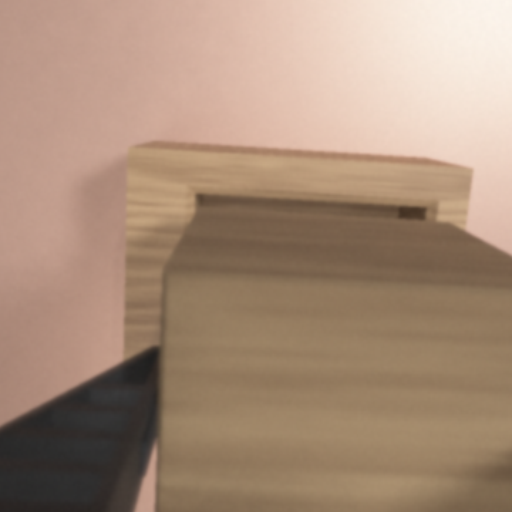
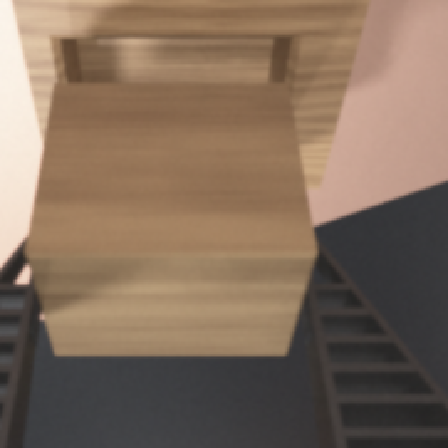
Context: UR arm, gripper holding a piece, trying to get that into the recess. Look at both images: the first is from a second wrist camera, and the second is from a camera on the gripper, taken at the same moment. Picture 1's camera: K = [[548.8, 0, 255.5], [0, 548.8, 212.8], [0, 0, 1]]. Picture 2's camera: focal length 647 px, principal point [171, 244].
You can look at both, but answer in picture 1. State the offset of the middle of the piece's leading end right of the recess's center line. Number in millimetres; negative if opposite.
1.2

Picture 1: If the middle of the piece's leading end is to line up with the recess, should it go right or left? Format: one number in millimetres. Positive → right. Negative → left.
-1.2

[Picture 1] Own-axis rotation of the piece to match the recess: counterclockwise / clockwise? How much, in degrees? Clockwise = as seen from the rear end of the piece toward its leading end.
0°

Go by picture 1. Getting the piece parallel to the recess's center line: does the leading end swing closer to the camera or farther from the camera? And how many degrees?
0°

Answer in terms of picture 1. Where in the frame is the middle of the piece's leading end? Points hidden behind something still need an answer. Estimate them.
[316, 300]

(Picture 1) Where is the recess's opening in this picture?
[305, 284]

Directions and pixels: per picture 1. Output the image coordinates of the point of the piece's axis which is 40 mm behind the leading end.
[349, 392]

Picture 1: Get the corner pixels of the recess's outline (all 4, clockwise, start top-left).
[194, 194], [429, 208], [410, 370], [187, 358]

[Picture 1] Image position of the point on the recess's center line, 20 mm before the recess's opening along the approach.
[315, 314]

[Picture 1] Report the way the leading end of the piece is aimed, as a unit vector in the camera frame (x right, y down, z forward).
[-0.01, -0.17, 0.98]

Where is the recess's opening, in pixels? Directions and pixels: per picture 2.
[175, 109]

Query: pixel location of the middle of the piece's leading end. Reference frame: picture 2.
[171, 143]

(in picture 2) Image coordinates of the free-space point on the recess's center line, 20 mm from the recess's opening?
[175, 165]

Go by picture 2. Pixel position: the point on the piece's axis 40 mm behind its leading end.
[171, 277]

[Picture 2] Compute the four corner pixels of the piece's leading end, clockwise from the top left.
[57, 83], [284, 83], [265, 193], [76, 193]

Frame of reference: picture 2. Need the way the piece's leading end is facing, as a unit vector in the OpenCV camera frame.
[0.00, -0.79, 0.61]

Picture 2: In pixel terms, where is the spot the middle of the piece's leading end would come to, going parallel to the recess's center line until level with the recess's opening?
[171, 110]

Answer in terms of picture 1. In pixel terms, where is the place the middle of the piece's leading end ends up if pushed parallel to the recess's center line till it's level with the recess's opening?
[310, 283]

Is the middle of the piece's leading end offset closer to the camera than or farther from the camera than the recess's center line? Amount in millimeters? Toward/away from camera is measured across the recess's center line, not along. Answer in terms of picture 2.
farther, 0.4 mm

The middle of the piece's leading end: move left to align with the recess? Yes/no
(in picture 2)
no

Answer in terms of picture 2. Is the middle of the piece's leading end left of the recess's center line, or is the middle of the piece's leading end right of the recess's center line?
left
